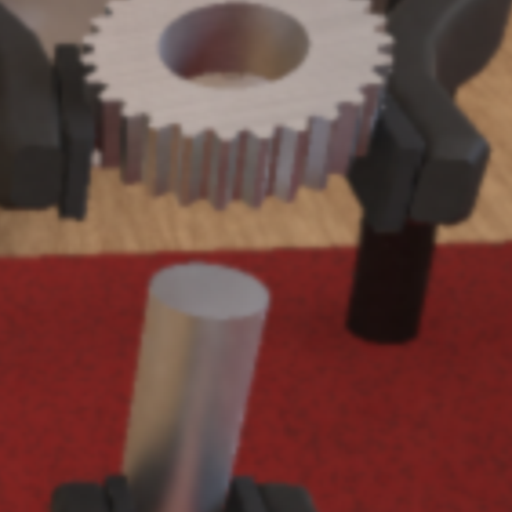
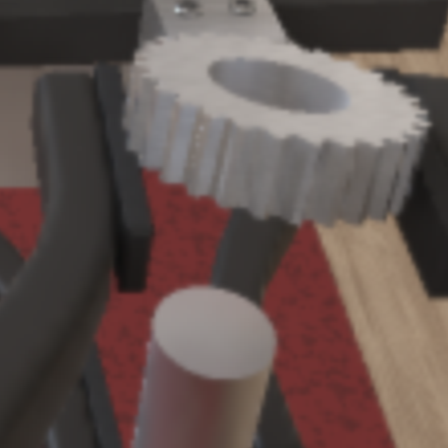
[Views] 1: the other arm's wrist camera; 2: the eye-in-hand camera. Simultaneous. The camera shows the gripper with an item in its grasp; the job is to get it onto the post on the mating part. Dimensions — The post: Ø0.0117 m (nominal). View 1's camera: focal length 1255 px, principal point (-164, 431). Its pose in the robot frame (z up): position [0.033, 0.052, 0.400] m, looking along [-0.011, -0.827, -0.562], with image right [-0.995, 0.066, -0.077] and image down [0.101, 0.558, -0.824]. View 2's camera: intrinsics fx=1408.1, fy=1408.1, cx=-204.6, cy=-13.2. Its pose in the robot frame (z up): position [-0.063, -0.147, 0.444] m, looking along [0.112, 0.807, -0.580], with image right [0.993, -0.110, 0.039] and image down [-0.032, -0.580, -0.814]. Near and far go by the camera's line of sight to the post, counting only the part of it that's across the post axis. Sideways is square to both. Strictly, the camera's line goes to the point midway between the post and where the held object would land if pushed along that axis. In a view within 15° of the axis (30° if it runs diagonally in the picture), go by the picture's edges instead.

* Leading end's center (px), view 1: (225, 115)
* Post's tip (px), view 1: (209, 290)
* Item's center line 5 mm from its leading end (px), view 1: (230, 68)
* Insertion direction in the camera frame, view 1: [0.01, 0.82, 0.57]
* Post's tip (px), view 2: (214, 331)
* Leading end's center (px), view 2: (260, 159)
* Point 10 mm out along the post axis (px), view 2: (228, 260)
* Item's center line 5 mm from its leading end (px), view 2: (272, 109)
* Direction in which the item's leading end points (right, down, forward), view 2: [-0.11, 0.94, 0.32]
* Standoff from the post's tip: 19.7 mm
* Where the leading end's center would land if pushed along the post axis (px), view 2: (229, 305)
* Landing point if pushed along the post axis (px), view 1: (192, 305)
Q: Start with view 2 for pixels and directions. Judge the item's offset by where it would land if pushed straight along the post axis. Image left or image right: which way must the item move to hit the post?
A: Image left
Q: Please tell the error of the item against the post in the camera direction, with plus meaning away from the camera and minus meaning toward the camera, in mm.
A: +3.9 mm
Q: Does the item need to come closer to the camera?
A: Yes.
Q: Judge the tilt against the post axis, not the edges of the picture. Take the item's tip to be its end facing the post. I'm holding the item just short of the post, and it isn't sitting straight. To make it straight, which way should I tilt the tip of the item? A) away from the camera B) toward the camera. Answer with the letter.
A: A
